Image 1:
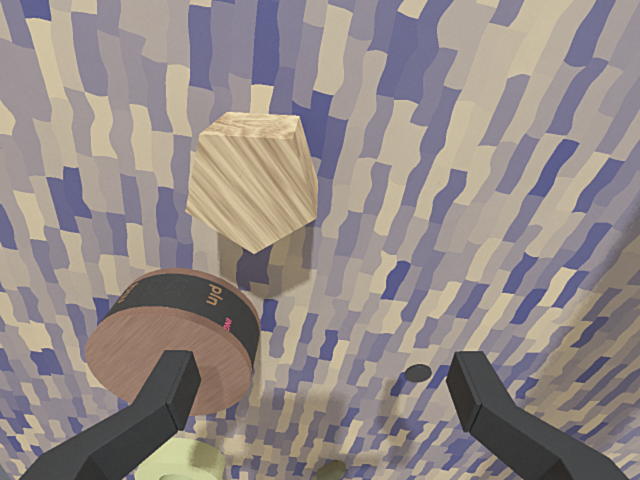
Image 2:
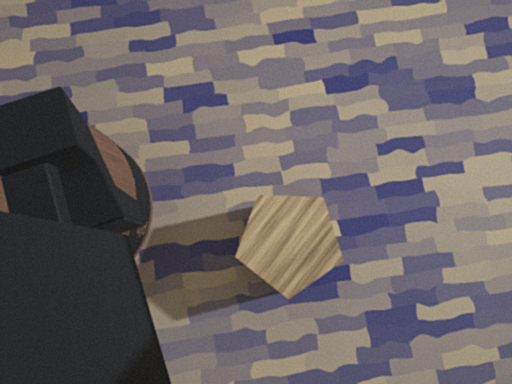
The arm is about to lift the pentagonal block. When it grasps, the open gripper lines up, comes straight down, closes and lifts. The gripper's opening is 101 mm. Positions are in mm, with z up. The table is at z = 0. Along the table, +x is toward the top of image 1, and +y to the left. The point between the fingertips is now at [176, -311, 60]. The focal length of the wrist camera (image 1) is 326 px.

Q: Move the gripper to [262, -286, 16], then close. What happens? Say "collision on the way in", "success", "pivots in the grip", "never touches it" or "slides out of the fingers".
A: success

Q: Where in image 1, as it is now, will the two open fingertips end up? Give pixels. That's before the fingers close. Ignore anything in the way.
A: [121, 118] and [390, 117]

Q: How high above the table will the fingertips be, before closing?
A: 16 mm

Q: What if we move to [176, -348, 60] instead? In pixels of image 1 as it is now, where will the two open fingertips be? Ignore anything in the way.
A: [289, 365] and [542, 366]

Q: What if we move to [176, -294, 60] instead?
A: [155, 364] and [407, 365]

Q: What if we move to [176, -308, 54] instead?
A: [193, 353] and [436, 354]
